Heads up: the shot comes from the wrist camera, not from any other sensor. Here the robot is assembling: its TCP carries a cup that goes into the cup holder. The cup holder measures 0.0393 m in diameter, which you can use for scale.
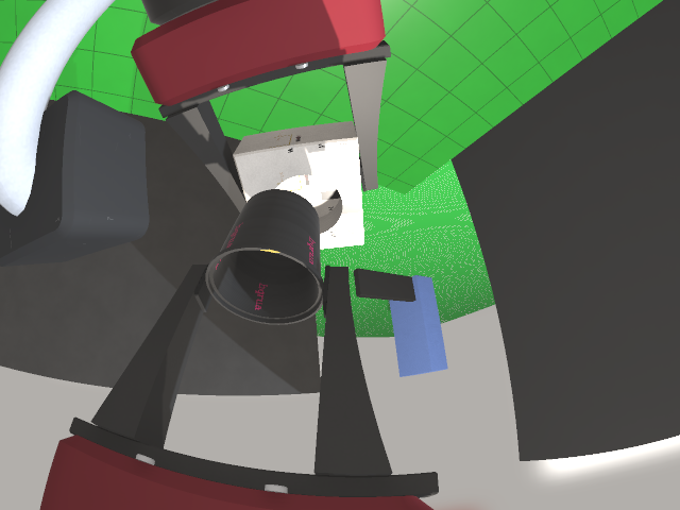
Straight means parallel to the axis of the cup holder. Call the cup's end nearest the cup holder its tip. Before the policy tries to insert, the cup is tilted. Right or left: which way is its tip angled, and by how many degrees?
Right, 3 degrees

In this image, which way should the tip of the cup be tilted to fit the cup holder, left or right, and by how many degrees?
Left, 3 degrees

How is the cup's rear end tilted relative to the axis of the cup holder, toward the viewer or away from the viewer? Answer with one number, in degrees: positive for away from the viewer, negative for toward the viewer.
4

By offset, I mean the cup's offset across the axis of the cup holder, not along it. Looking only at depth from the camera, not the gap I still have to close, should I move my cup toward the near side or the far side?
Toward the far side.

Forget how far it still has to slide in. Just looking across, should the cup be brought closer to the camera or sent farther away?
farther away

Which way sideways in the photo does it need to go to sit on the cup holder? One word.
right

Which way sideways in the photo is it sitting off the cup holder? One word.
left
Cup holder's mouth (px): (306, 207)
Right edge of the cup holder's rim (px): (342, 211)
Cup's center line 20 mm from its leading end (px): (272, 252)
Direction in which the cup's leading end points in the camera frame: [0.01, -0.71, 0.71]
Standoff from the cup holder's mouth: 22.5 mm
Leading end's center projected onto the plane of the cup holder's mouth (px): (284, 197)
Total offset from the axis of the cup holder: 13.1 mm
